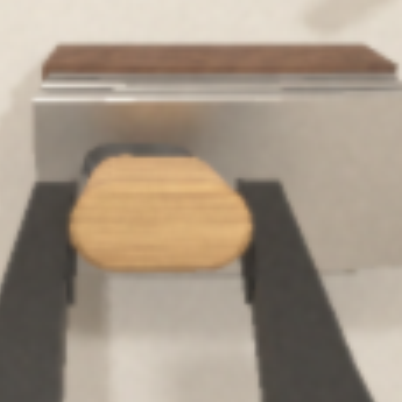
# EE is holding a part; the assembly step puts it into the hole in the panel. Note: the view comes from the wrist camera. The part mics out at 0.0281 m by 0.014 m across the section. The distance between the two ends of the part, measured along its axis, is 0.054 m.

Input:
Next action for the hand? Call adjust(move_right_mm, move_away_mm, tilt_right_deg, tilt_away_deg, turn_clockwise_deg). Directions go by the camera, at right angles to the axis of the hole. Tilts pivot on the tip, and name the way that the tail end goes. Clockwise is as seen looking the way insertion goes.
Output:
adjust(-3.3, 2.9, -1, 12, 0)
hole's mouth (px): [139, 172]
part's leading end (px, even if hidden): [153, 187]
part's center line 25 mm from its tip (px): [156, 203]
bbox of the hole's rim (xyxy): [81, 143, 197, 200]
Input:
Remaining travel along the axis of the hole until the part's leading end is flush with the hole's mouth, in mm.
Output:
Unclear at this size: probably 4 to 24 mm. A closer look would settle it.
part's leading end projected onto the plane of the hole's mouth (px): [153, 161]
